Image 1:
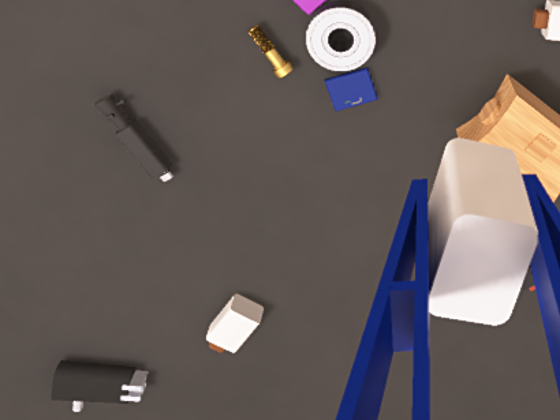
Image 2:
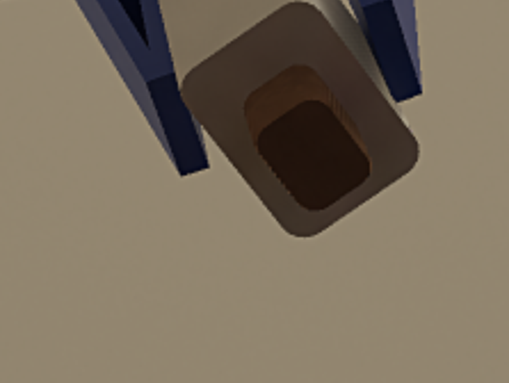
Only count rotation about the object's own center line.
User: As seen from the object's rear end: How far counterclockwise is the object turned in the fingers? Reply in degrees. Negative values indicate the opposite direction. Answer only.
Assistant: -16.7

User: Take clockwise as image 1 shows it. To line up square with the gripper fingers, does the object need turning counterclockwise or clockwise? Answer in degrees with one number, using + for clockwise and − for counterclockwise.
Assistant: -16.7

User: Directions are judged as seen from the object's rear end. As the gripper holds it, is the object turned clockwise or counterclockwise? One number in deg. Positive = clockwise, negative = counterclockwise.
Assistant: 16.7

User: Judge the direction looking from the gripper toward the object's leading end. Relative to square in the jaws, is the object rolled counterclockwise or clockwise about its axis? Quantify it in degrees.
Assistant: clockwise, 16.7°
